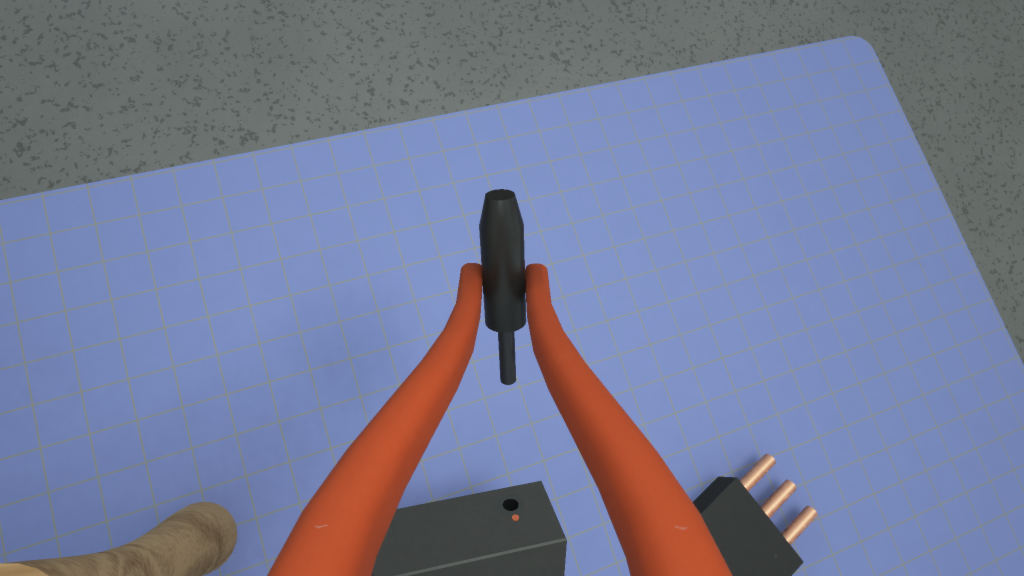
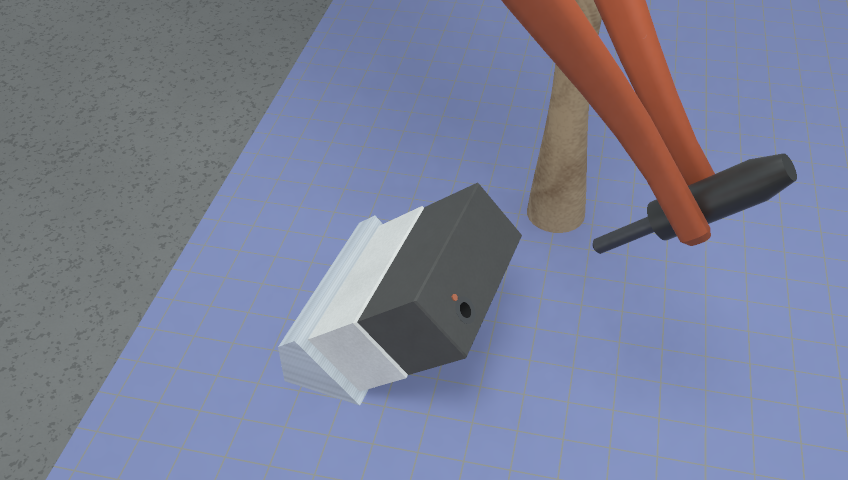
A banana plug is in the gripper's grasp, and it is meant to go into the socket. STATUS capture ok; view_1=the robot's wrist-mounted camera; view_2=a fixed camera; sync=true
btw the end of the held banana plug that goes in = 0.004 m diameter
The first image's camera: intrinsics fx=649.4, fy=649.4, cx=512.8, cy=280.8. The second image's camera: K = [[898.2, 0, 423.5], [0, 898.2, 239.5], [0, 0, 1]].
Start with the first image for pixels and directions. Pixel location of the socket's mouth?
(510, 504)
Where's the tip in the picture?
(508, 381)
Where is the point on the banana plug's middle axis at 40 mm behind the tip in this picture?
(501, 236)
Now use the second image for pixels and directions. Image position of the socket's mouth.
(465, 310)
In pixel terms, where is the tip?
(595, 247)
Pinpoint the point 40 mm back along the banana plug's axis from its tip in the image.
(746, 185)
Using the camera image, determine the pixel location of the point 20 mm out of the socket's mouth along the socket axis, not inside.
(519, 291)
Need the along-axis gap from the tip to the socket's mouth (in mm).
46.7 mm
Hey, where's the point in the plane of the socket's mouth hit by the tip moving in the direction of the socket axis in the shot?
(459, 295)
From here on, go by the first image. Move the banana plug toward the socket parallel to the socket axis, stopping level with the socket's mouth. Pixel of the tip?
(506, 516)
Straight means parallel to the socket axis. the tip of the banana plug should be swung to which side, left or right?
left
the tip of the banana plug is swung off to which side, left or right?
right
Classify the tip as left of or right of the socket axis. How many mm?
left, 1.1 mm
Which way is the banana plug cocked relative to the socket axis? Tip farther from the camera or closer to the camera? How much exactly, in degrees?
farther, 2°
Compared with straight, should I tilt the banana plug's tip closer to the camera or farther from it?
Closer to the camera.
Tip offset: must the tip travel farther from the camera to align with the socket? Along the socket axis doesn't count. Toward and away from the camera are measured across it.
yes
